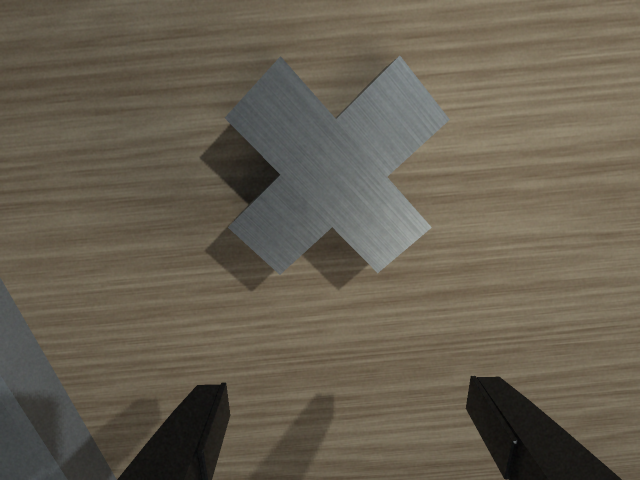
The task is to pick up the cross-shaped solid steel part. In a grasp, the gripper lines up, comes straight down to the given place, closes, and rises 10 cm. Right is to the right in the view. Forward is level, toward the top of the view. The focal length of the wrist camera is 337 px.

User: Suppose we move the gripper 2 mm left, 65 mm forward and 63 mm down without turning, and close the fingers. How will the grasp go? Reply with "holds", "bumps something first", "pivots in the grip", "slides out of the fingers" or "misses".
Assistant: holds

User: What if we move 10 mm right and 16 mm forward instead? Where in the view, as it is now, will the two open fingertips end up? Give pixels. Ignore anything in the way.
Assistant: (256, 357) and (506, 350)

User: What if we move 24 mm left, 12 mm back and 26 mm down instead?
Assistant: (186, 373) and (376, 368)
